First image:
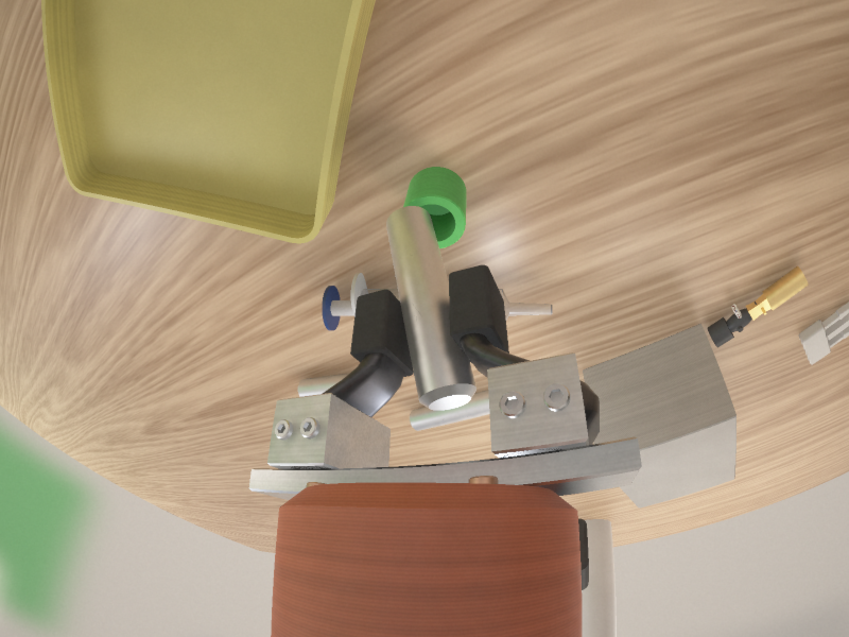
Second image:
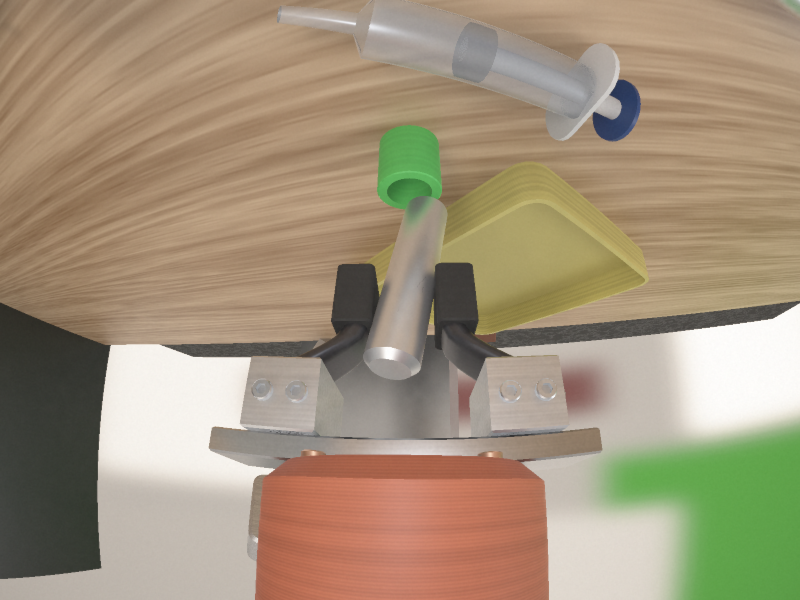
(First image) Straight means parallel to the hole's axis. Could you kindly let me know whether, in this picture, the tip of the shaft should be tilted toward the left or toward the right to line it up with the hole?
The tip should be tilted toward the right.

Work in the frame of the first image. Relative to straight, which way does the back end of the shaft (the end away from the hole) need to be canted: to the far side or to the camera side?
Camera side

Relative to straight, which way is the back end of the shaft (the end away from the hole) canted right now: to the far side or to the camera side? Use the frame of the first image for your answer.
Far side

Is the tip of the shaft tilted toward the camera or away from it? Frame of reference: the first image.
toward

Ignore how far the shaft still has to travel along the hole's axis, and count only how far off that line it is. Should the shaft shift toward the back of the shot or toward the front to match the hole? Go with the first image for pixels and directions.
Toward the back

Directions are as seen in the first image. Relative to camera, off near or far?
Near

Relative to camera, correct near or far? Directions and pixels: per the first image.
Far

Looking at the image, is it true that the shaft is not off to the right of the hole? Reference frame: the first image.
Yes

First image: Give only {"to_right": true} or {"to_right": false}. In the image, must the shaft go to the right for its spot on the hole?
{"to_right": true}
